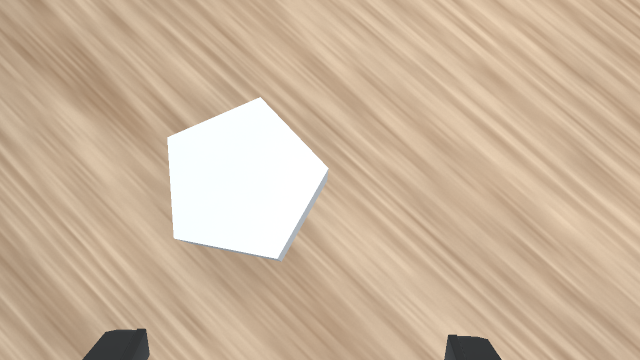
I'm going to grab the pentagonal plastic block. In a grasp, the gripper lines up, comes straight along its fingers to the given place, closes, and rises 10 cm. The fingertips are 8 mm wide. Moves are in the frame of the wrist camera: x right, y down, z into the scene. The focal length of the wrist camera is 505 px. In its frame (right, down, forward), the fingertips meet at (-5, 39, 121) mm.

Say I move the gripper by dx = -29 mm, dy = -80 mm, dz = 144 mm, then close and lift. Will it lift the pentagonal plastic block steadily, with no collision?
No

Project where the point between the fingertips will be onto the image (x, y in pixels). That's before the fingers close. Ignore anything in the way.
(253, 102)

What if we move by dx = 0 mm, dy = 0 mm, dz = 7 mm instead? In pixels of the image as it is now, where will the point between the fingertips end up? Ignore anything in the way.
(298, 334)
